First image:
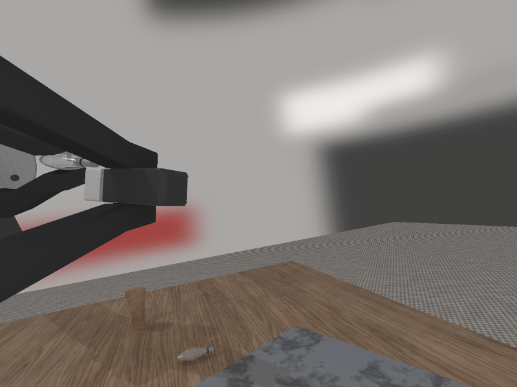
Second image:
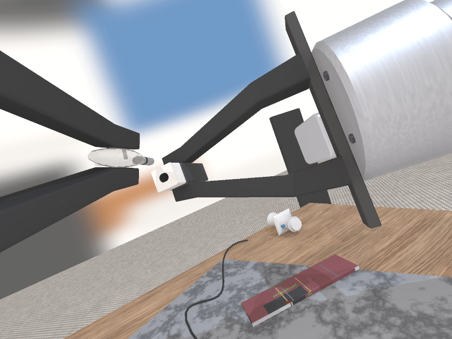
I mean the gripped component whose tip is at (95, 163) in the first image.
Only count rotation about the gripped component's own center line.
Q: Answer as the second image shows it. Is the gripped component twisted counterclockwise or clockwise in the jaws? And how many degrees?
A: counterclockwise, 20.3 deg
